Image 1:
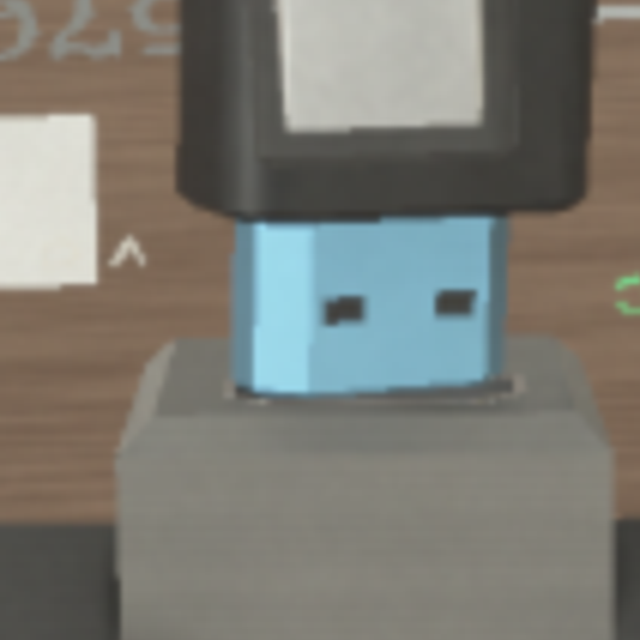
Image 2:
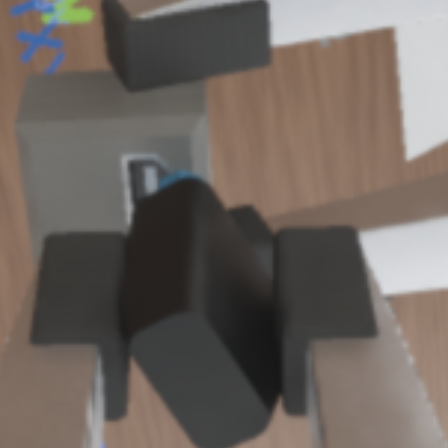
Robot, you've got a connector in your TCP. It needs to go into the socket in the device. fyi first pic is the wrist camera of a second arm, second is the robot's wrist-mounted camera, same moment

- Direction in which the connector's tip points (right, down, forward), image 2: [0.04, -0.45, 0.89]
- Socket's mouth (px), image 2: (153, 211)
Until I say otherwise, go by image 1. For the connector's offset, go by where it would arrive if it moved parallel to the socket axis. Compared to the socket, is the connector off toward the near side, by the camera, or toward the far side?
Toward the near side, 6.4 mm.
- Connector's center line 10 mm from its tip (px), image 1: (383, 185)
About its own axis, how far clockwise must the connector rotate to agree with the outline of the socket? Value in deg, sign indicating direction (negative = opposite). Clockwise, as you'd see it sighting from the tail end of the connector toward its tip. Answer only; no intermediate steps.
26
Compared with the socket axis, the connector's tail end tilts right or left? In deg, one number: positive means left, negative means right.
-2
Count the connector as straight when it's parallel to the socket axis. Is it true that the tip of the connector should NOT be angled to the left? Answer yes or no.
yes
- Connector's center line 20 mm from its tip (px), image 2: (202, 303)
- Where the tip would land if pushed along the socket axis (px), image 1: (377, 418)
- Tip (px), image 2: (205, 215)
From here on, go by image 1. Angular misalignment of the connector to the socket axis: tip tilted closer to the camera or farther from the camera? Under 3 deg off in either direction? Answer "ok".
ok
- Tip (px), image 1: (376, 383)
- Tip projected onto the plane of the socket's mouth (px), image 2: (205, 207)
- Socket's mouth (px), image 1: (374, 390)
